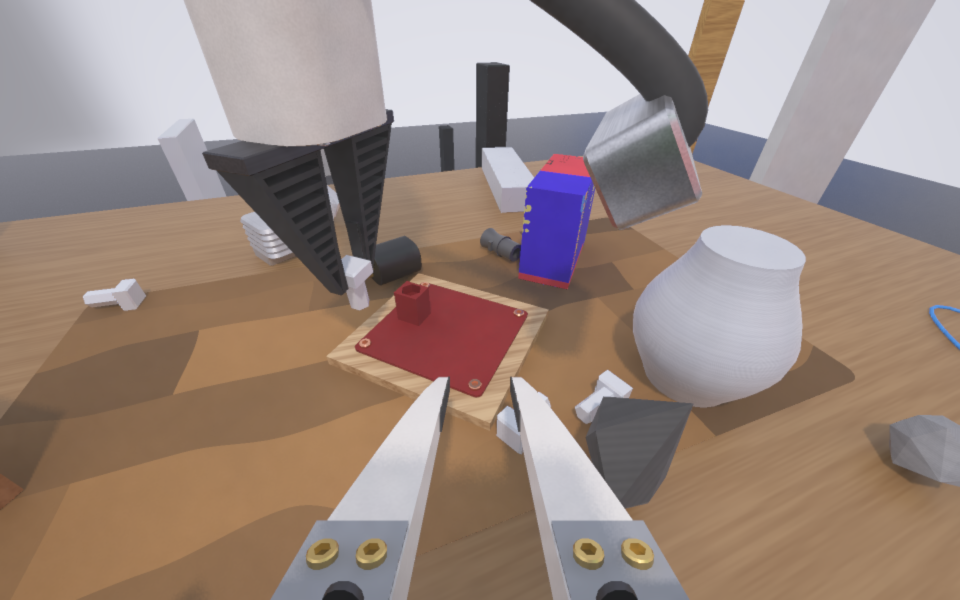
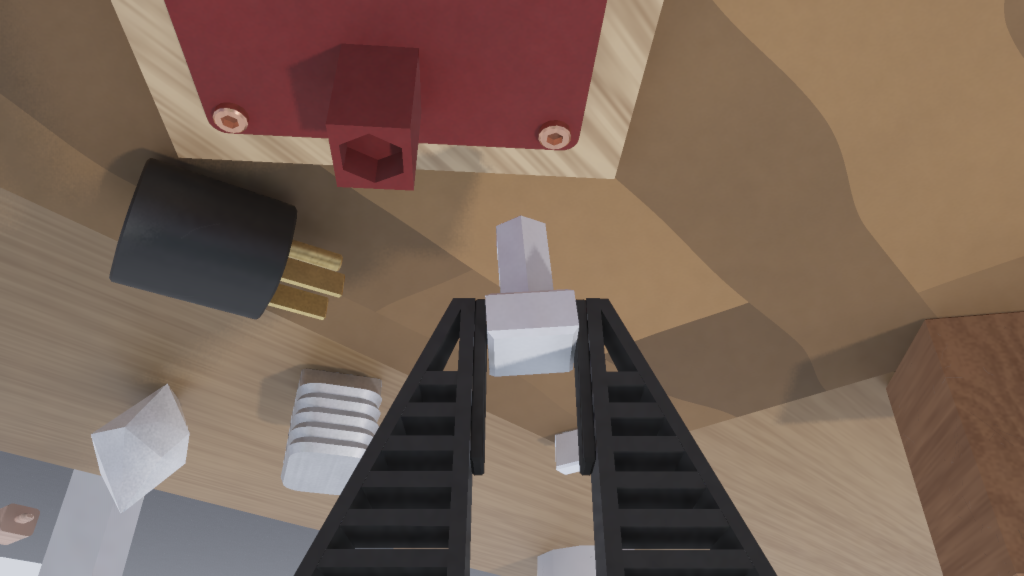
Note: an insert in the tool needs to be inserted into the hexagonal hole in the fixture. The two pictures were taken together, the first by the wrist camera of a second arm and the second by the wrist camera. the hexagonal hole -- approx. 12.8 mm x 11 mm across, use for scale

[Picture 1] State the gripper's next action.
Swing the insert's tail end 4° to the far side, pivoting on its tip. Twist it 4° clockwise, as seen from its tail end. Shift the insert 30.3 mm right and 10.4 mm to the far side. Then slide it straight in.
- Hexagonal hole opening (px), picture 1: [411, 289]
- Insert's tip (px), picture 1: [360, 304]
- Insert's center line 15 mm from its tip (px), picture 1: [354, 284]
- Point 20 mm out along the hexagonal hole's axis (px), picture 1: [407, 262]
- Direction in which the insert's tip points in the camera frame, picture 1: [0.00, 0.75, 0.66]
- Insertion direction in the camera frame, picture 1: [-0.01, 0.80, 0.60]
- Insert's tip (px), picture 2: [520, 230]
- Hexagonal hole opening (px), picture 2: [372, 159]
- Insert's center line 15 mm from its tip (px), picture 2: [526, 293]
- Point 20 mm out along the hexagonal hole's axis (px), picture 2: [359, 248]
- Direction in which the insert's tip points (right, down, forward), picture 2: [-0.07, -0.82, 0.57]
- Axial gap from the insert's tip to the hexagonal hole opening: 2.5 mm
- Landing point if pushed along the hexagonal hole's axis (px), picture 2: [520, 220]
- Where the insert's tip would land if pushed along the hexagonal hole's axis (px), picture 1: [361, 308]
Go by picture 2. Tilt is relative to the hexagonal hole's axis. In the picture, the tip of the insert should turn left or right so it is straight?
right
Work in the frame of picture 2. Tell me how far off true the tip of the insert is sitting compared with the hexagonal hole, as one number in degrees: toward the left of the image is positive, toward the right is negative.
4°
